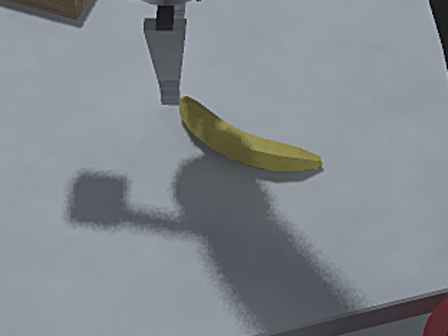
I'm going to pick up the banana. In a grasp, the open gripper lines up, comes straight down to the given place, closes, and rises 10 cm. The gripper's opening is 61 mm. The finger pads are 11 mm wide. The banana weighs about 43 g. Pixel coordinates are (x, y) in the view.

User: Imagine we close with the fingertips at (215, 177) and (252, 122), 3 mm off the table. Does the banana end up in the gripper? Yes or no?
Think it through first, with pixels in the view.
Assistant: Way in: clear.
The fingers overlap it by 20 mm from their tips.
Width at the pads: 27 mm
Once gripped, the pads press on it head-on.
Weight: about 43 g
Center of mass: (239, 141), 5 mm horizontally from the middle of where it's gripped
The pads can hold that.
Answer: Yes
